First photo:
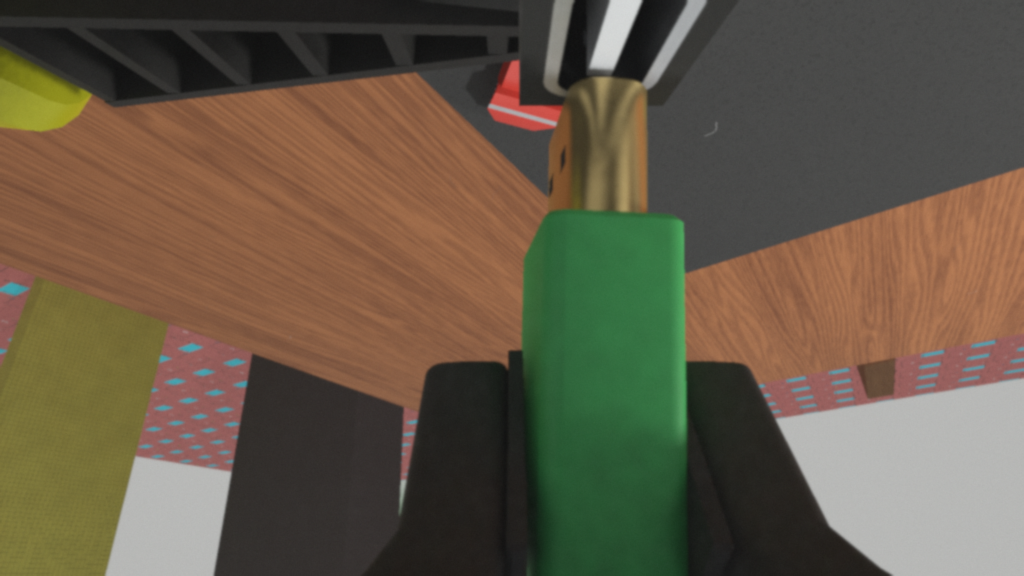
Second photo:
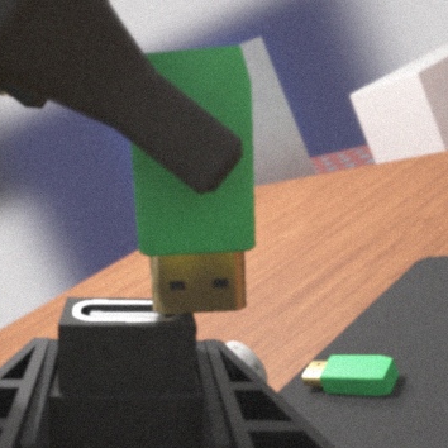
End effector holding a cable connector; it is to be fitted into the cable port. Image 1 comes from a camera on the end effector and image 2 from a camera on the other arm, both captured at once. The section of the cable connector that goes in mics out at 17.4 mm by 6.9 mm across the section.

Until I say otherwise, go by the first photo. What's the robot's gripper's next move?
Tilt the cable connector's rear end 5.5° away from the viewer, pivoting on its tip. Turn it 4.0° anticlockwise, as seen from its rear end. Shift the cable connector 1.7 mm to the right and 13.2 mm toward the viewer. Then guide it straight in.

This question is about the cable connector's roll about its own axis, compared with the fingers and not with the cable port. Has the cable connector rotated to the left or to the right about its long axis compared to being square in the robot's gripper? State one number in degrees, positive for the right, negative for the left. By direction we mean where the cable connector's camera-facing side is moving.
4.1
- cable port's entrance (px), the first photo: (612, 47)
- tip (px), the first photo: (592, 120)
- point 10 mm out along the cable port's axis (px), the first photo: (613, 180)
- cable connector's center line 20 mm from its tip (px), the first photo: (590, 325)
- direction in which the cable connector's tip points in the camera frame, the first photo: [0.03, -0.99, 0.14]
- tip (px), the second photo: (199, 305)
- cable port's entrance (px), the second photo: (127, 310)
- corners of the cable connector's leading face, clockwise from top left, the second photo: (153, 301), (243, 296), (248, 311), (152, 315)
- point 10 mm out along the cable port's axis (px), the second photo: (128, 258)
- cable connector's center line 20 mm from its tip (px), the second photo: (193, 201)
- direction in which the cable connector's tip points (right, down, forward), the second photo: [0.07, 0.97, 0.21]
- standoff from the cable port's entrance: 1.0 mm
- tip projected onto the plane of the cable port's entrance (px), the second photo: (198, 310)
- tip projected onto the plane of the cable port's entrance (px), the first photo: (592, 110)

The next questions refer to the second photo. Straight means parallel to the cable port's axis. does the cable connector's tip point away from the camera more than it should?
yes

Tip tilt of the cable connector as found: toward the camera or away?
As found, the tip is tilted 2.0° away from the camera.
